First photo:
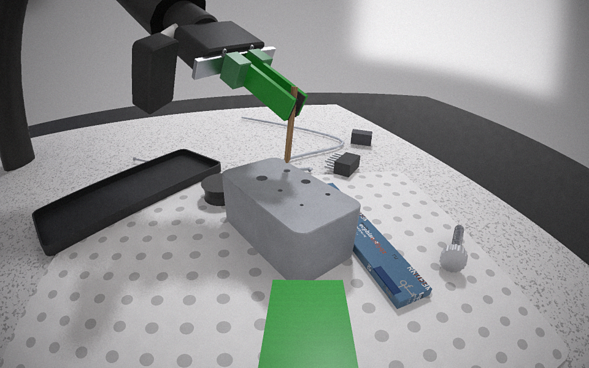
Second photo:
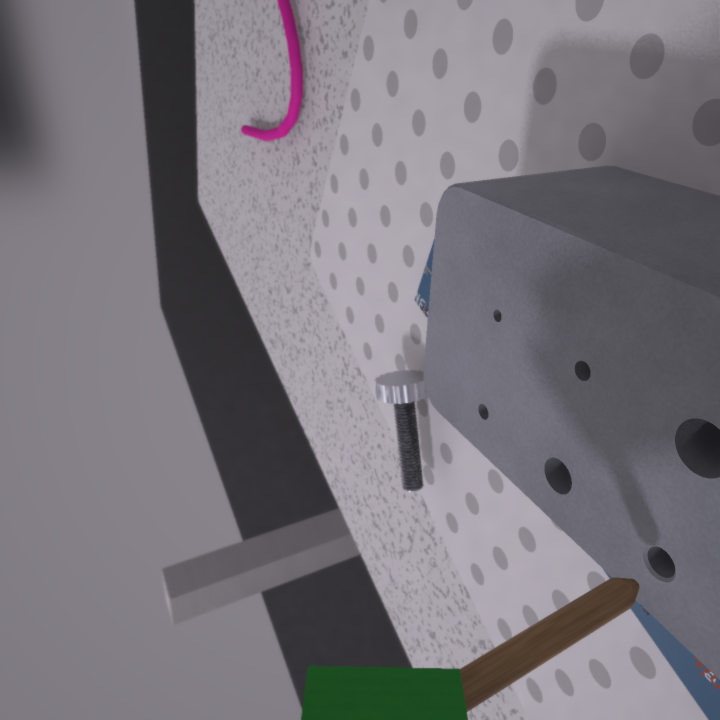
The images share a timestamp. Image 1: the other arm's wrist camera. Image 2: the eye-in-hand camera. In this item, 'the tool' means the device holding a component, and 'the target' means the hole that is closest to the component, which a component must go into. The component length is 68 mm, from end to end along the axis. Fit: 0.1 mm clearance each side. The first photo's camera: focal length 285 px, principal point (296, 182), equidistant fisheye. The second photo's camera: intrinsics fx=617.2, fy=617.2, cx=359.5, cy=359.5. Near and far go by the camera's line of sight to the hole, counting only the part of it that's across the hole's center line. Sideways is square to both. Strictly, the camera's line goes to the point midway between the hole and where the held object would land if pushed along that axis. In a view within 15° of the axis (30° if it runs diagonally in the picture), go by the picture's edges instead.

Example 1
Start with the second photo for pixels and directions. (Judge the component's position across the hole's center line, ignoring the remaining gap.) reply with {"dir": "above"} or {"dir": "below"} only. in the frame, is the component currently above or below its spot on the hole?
{"dir": "below"}
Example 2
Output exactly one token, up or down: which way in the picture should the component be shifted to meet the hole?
up
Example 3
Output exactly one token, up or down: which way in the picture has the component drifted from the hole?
down
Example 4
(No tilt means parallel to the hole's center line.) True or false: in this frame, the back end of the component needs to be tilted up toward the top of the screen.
True
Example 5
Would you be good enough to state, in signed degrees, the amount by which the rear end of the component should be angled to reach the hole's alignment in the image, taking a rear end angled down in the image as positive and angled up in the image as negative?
-3.8°
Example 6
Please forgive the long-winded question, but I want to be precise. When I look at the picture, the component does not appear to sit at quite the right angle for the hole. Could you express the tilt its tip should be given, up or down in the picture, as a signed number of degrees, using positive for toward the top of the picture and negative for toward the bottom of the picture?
-3.8°
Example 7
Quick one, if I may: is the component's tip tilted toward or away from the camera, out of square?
Toward
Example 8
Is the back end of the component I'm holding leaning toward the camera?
No.
